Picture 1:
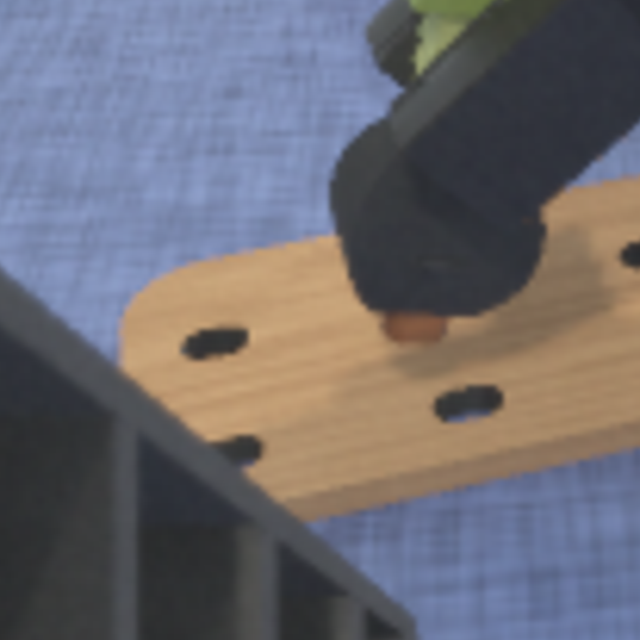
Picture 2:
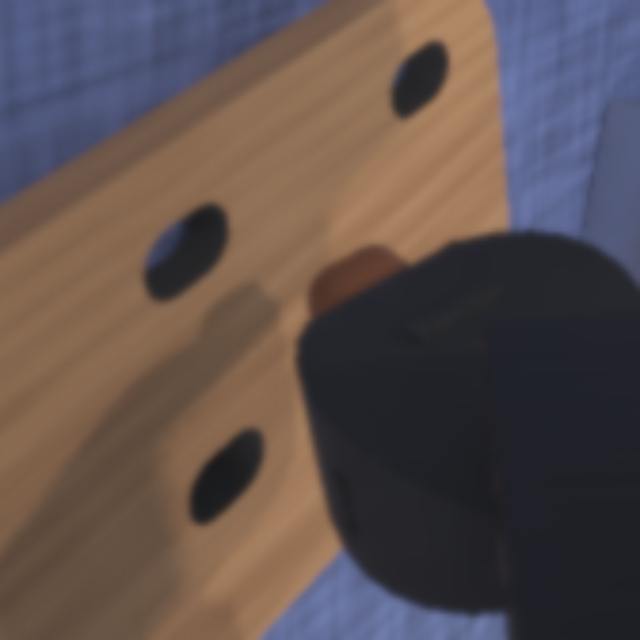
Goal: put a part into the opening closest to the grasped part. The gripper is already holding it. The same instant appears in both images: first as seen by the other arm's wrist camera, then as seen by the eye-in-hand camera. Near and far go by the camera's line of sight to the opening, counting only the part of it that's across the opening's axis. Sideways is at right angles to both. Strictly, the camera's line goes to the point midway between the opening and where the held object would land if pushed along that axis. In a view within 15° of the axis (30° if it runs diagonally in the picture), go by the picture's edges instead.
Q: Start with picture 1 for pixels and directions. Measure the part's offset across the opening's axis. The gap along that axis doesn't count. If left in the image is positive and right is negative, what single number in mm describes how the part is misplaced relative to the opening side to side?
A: +6.2 mm

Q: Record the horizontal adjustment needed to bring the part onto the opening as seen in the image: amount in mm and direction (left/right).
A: 6.2 mm right

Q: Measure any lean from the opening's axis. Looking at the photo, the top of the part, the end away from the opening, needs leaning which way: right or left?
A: left
